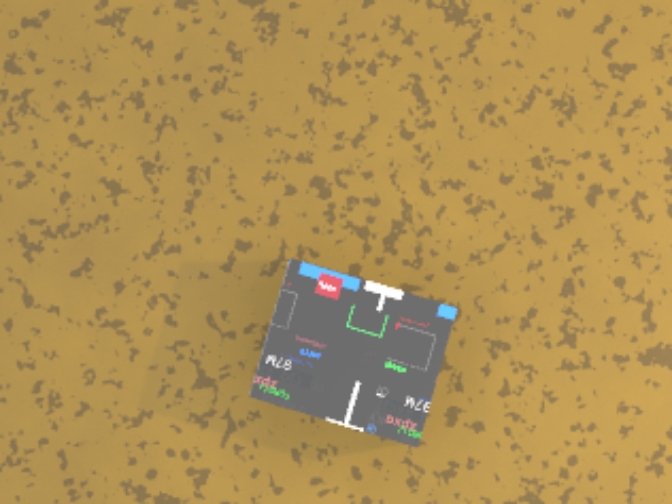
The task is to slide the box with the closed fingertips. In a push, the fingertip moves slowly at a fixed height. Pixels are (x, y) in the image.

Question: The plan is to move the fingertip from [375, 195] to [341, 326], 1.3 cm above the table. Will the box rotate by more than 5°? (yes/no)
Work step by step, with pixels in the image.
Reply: In the image, it goes mostly down.
The center of mass is at [351, 351].
The push's line passes left of the center of mass.
Pushing down, left of the center of mass, turns it counterclockwise.
Answer: yes
